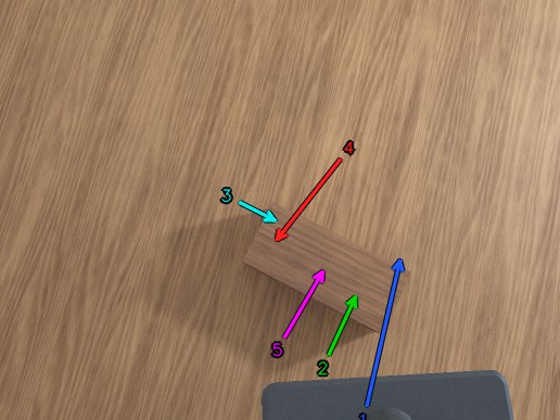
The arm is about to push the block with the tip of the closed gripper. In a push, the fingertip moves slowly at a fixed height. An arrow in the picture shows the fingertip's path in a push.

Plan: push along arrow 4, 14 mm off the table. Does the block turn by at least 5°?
Yes

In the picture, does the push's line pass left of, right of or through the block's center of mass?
Left of it

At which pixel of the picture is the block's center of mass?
(324, 267)

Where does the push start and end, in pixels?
From (340, 159) to (277, 239)
